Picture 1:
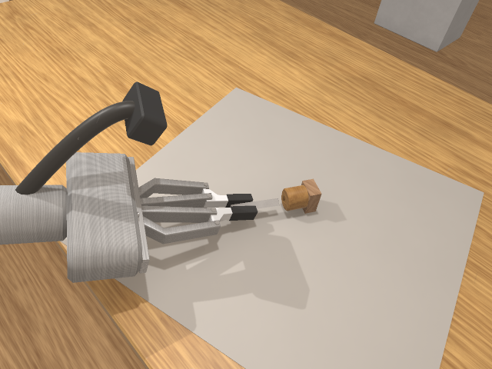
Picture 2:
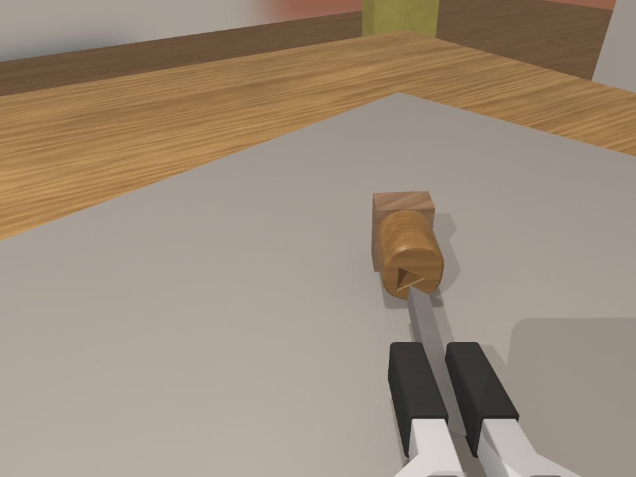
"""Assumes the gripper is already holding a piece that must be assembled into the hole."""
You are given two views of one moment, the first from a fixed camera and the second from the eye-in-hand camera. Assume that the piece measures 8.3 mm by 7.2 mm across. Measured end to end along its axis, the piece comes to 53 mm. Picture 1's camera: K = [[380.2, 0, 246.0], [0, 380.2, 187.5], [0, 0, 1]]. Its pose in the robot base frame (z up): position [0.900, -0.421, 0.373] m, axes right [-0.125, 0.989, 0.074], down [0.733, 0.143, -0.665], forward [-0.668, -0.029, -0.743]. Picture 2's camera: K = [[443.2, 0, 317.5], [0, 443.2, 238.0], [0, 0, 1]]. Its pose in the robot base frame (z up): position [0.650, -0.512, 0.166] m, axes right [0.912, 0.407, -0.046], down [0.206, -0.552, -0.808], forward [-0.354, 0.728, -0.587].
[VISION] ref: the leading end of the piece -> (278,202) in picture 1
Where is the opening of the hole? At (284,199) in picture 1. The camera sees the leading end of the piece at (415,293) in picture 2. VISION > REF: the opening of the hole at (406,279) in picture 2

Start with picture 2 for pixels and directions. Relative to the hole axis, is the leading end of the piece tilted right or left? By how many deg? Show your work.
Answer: Leading end at (415,293)
30 mm back along its center line: (431,361)
If it were straight, that would be at (433,363)
The difference has a component of 1.4 px left
At about 3.47 px/mm, that's 1.4 / 3.47 = 0.4 mm
Its rear end leans asin(0.4 / 30) = 1° that way, so its leading end points right
Answer: Right, 1°
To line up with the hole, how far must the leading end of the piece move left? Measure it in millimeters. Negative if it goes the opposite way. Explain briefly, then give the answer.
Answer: Leading end at (415,293), hole at (406,279)
Gap along the axis ≈ 7.5 mm
Pushed straight in, it lands at (411,279)
Its miss has a component of 4.4 px right
Scale that way ≈ 2.8 px/mm
Offset = 4.4 / 2.8 = 1.6 mm
Answer: 1.6
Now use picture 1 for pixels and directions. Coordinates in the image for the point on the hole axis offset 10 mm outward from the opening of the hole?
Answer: (275,201)
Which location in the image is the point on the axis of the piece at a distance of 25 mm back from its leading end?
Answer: (256,205)
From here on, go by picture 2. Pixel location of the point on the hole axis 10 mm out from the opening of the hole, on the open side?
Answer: (411,298)
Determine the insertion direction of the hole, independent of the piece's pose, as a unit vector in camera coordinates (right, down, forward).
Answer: [0.00, -0.59, 0.81]
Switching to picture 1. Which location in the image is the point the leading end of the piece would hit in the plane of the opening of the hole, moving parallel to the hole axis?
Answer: (284,200)
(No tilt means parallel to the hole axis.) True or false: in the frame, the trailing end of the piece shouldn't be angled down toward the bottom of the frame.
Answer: False
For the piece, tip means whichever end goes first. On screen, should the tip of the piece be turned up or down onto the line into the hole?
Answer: up
